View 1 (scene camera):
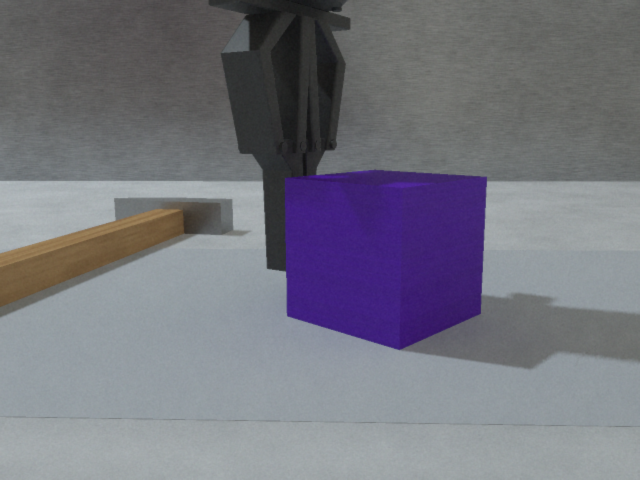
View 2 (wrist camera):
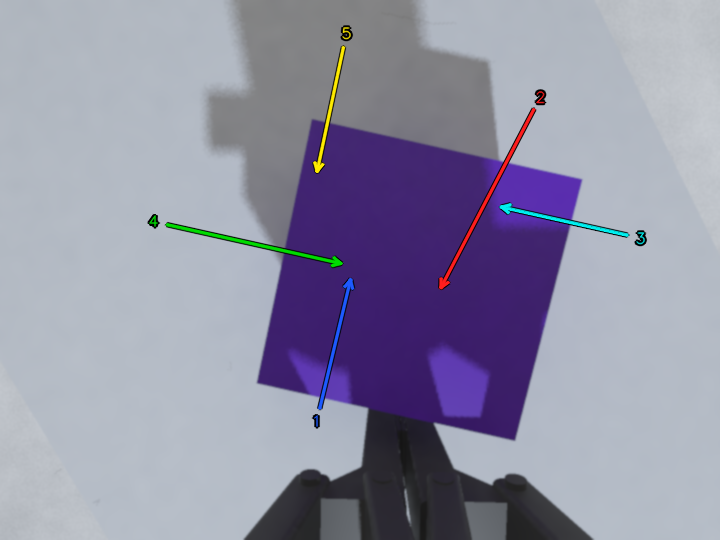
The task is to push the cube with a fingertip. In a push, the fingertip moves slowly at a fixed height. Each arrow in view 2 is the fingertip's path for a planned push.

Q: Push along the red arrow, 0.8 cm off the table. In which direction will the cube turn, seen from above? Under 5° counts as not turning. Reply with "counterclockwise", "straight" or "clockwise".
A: clockwise
